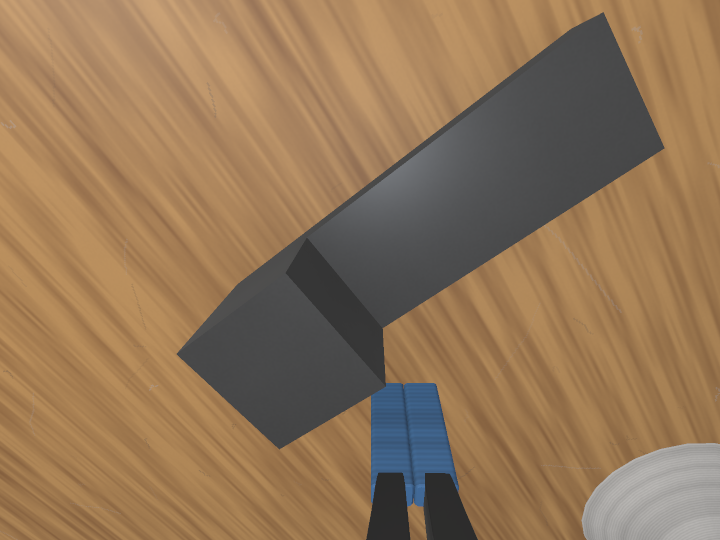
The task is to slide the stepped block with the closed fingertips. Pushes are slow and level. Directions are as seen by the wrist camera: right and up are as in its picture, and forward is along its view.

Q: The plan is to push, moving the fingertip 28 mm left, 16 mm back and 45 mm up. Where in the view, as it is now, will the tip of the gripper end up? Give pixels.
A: (315, 258)

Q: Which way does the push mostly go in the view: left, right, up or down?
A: up

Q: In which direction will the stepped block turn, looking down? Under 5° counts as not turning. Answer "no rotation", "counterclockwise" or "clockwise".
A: clockwise
